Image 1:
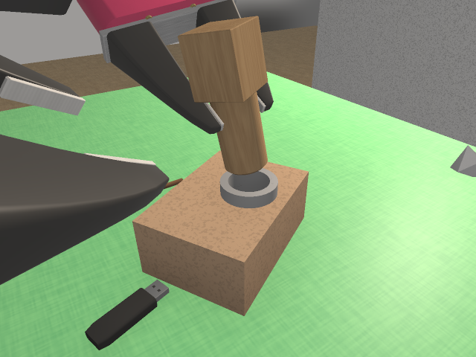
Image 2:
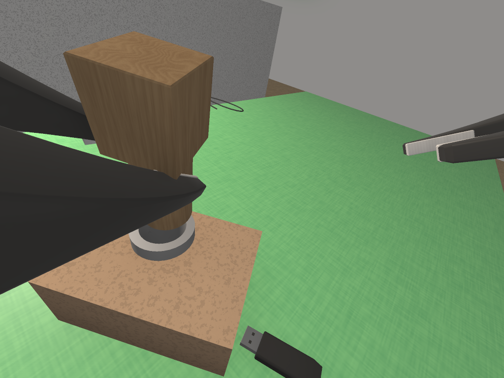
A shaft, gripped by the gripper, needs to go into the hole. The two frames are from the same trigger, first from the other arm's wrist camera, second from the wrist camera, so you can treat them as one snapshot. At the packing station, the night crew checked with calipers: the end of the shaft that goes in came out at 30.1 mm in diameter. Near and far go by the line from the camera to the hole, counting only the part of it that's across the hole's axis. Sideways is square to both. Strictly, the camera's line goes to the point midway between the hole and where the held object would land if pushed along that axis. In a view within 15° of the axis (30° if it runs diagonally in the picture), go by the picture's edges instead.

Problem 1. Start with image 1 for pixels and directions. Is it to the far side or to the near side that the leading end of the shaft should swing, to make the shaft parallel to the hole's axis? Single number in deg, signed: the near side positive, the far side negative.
0
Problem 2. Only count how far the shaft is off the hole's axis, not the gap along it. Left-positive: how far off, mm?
1.7 mm
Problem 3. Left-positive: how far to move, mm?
-1.7 mm
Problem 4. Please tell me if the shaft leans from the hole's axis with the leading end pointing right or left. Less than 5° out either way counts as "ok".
right
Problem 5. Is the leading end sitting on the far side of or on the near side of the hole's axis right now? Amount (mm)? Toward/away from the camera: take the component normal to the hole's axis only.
near side, 3.9 mm
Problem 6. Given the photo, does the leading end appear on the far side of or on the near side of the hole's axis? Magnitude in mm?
near side, 3.9 mm
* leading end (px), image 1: [246, 165]
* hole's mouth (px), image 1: [248, 180]
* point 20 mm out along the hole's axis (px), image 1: [249, 155]
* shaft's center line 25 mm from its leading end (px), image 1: [240, 132]
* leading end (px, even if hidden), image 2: [167, 211]
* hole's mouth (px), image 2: [163, 225]
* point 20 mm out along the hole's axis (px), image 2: [161, 203]
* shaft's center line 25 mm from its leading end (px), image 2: [164, 185]
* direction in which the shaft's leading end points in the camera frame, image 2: [-0.20, 0.67, 0.72]
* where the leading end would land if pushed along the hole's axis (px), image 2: [169, 227]
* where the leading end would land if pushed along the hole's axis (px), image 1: [246, 183]
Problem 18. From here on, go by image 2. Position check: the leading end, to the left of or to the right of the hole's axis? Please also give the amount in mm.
right, 3.6 mm
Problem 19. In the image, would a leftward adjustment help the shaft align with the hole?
Yes
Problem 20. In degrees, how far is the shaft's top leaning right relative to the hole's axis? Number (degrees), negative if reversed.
-1
